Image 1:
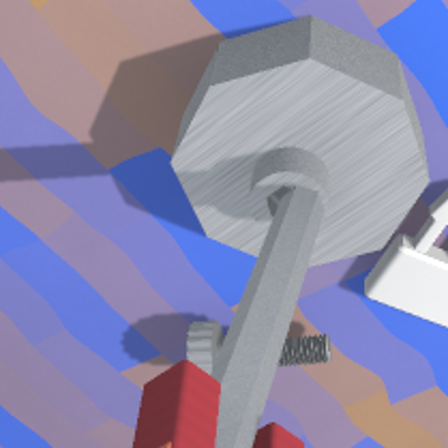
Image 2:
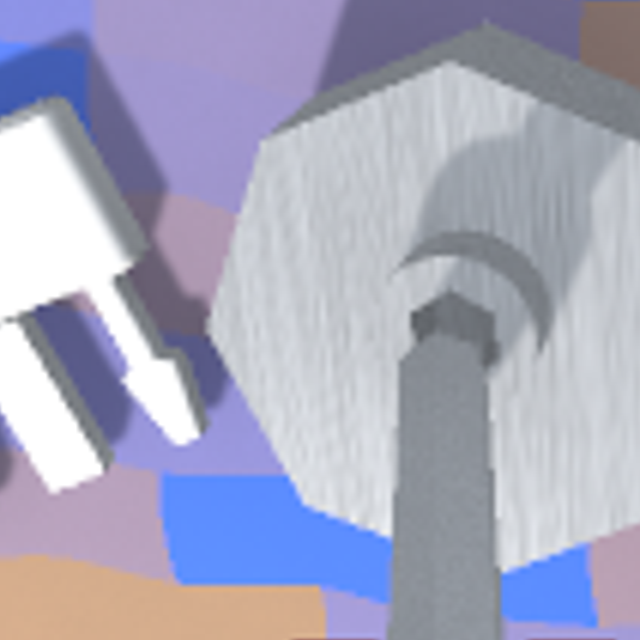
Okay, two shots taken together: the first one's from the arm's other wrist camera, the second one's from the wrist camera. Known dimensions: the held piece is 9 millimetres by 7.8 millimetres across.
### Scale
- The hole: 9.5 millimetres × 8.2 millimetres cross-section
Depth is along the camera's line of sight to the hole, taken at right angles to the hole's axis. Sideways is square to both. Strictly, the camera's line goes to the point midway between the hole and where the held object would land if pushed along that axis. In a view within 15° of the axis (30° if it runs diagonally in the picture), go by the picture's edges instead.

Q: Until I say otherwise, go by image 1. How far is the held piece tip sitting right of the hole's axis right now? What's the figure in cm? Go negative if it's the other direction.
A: 0.29
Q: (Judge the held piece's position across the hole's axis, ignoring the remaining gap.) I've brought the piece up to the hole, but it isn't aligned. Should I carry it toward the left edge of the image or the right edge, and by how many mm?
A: The left edge, 2.9 mm
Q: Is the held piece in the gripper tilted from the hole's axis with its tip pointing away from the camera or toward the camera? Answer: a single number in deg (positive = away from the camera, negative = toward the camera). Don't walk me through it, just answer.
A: 8.3
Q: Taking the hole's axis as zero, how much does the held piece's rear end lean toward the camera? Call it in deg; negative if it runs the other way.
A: 8.3
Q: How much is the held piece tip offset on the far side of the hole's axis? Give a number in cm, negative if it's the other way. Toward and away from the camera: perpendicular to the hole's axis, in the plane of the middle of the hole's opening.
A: -0.15
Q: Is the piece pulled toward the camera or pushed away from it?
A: pulled
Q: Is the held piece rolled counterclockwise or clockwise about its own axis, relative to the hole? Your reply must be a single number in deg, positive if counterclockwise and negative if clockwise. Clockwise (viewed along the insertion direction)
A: 5.9
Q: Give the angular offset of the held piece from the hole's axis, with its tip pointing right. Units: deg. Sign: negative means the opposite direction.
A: 8.1
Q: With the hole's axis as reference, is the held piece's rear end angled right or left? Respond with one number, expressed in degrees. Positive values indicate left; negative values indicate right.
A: 8.1
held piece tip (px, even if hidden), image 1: [303, 203]
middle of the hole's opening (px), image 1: [288, 204]
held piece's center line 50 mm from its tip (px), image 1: [250, 353]
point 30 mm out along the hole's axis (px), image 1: [281, 306]
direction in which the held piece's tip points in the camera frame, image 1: [0.15, -0.30, 0.94]
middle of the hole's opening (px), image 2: [454, 337]
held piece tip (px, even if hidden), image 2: [444, 372]
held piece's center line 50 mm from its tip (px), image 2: [446, 587]
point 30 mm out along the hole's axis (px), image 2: [384, 451]
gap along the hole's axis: 0.13 cm
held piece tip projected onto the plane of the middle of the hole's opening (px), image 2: [447, 367]
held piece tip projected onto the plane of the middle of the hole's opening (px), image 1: [303, 199]
